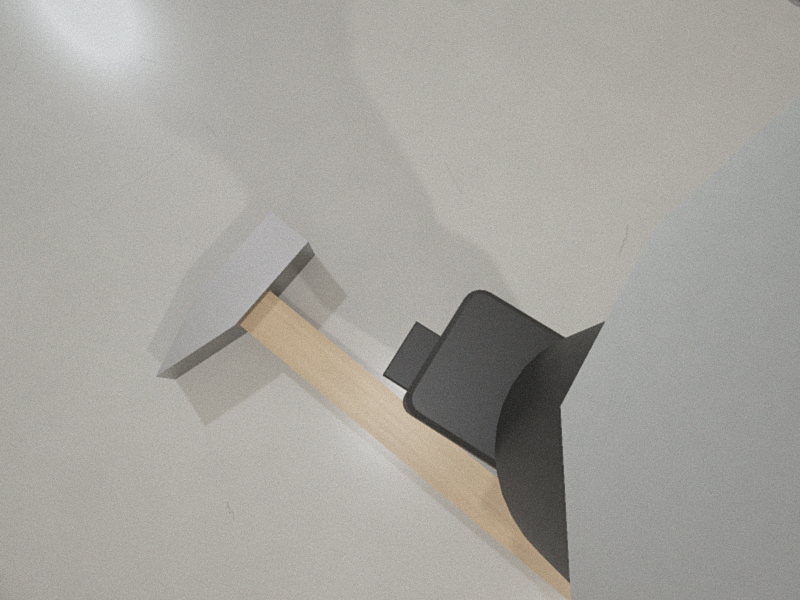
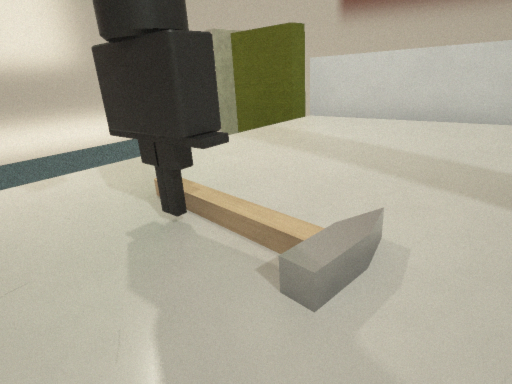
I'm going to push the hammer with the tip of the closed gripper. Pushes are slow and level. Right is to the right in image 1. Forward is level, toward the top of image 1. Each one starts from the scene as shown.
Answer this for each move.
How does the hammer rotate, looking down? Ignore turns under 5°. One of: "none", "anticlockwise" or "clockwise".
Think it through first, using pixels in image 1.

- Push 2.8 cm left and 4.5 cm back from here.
Center of mass: (266, 309)
Path: (507, 431) to (442, 545)
Looking along the push, its line passes 11.5 cm left of the center of mass.
Pushing on the left turns it clockwise.
Answer: clockwise

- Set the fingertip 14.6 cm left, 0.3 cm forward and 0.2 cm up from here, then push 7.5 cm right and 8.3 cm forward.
Center of mass: (266, 309)
Path: (158, 423) to (342, 233)
Looking along the push, its line passes 0.1 cm right of the center of mass.
The fingertip meets that side 77° from head-on, so it slides along it, and the force ends up right of the center of mass.
That turns it counterclockwise.
Answer: anticlockwise

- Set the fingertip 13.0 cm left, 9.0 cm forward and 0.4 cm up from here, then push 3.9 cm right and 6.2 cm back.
Center of mass: (266, 309)
Path: (210, 223) to (293, 362)
Looking along the push, its line passes 0.1 cm right of the center of mass.
That leaves almost no lever to turn it.
Answer: none

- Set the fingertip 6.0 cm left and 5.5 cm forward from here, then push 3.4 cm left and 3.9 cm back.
Center of mass: (266, 309)
Path: (366, 302) to (285, 391)
Looking along the push, its line passes 3.0 cm left of the center of mass.
Pushing on the left turns it clockwise.
Answer: clockwise

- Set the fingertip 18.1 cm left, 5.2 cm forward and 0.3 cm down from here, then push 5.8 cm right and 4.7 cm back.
Center of mass: (266, 309)
Path: (93, 310) to (217, 418)
Looking along the push, its line passes 4.9 cm right of the center of mass.
Pushing on the right turns it counterclockwise.
Answer: anticlockwise

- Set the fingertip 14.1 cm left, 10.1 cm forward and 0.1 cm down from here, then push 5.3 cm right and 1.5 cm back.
Center of mass: (266, 309)
Path: (189, 205) to (305, 236)
Looking along the push, its line passes 3.7 cm left of the center of mass.
Pushing on the left turns it clockwise.
Answer: clockwise

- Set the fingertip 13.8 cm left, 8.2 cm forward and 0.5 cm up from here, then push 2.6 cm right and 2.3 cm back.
Center of mass: (266, 309)
Path: (190, 241) to (247, 292)
The line of the push goes through the center of mass.
That leaves almost no lever to turn it.
Answer: none

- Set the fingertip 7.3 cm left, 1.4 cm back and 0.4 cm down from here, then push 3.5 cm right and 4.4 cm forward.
Center of mass: (266, 309)
Path: (335, 464) to (417, 361)
Looking along the push, its line passes 6.5 cm right of the center of mass.
Pushing on the right turns it counterclockwise.
Answer: anticlockwise
